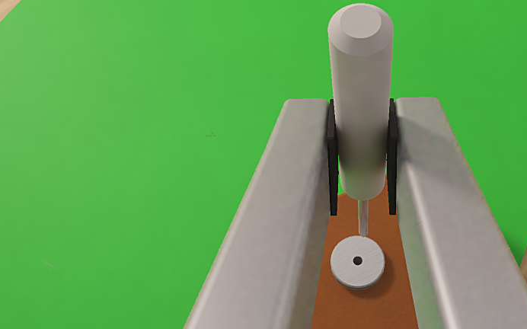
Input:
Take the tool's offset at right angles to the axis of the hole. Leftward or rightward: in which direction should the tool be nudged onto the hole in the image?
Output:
Leftward
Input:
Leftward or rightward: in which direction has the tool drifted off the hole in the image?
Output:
Rightward
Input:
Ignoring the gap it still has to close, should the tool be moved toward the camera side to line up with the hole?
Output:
Yes
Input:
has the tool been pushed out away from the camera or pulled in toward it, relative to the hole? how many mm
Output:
pushed out away from the camera, 1.1 mm
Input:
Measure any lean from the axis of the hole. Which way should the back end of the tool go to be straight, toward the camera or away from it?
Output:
Away from the camera, by 2°.
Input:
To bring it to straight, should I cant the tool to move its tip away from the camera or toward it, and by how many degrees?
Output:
Tip toward the camera, 2°
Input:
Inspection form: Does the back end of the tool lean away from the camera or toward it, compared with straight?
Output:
The back end leans 2° toward the camera.
